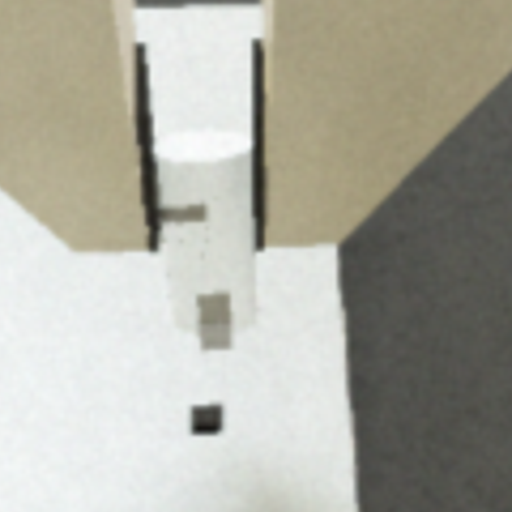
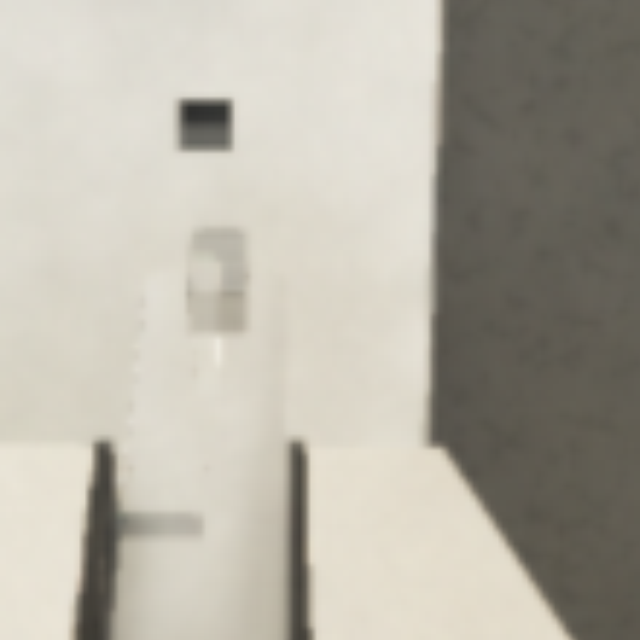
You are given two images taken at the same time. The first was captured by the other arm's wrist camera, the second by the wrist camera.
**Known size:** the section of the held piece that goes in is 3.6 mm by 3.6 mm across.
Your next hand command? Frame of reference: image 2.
Tilt the held piece's rear end 8° nearer to the camera, pivoting on its tip. Shift the held piece 1 mm to the left and 1 mm nearer to the camera. Then push it straight in.

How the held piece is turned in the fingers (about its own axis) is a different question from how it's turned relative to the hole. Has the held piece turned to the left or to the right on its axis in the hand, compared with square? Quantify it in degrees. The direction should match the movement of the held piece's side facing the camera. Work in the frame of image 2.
Unclear from this view: probably between 25° left and 6° right. I'd look again from closer, or from another side.
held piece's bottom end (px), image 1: (217, 344)
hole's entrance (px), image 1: (207, 419)
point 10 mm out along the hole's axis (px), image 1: (205, 371)
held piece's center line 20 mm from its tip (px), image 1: (209, 254)
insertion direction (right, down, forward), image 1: [-0.01, 0.68, 0.73]
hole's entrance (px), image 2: (205, 125)
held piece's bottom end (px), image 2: (221, 235)
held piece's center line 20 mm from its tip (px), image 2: (209, 432)
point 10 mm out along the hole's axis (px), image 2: (202, 185)
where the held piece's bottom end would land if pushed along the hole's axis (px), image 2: (223, 133)
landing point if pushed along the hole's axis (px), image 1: (218, 423)

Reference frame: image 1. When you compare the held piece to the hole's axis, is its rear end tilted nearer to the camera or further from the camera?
nearer
